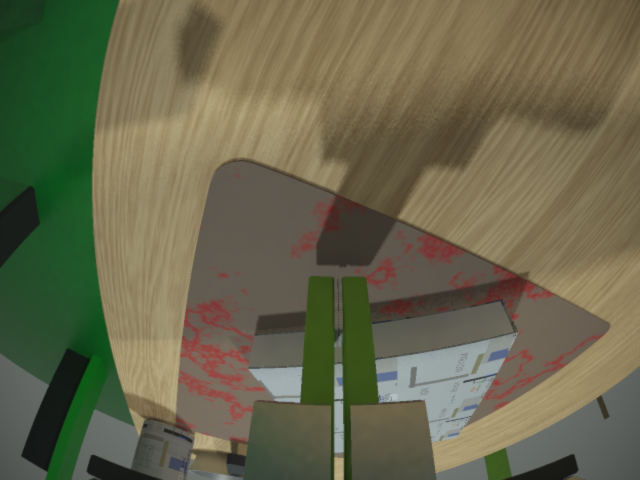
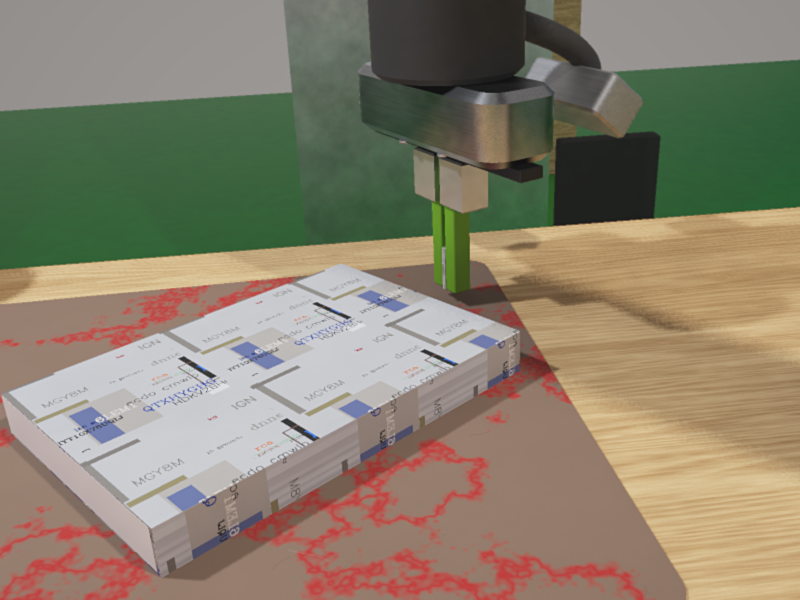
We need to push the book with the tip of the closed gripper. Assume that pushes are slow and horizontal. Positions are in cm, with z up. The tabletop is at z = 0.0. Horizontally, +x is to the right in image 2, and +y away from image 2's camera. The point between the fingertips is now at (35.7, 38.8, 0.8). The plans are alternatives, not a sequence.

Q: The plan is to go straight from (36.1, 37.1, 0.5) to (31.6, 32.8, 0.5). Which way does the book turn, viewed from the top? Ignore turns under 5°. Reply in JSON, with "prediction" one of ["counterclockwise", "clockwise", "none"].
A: {"prediction": "none"}

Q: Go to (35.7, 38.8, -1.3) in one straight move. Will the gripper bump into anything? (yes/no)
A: yes

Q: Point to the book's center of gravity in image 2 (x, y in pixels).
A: (273, 381)

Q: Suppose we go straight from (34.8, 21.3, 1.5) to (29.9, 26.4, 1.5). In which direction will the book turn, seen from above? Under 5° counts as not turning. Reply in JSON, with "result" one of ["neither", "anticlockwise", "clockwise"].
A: {"result": "neither"}

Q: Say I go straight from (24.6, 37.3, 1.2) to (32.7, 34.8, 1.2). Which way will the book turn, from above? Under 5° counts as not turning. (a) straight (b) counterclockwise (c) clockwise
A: c

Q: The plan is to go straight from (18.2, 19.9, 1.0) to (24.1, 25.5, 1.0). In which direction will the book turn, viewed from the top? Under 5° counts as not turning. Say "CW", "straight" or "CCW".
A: straight

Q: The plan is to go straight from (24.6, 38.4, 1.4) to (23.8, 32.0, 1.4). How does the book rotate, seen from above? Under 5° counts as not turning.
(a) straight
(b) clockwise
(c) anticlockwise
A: c

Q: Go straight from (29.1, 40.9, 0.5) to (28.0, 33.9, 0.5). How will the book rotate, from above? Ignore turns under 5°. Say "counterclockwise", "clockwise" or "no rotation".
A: clockwise

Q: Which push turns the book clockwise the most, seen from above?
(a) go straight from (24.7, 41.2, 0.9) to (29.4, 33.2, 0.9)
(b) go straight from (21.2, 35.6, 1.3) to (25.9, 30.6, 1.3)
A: (a)

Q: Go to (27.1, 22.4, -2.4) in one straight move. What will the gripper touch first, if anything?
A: The book
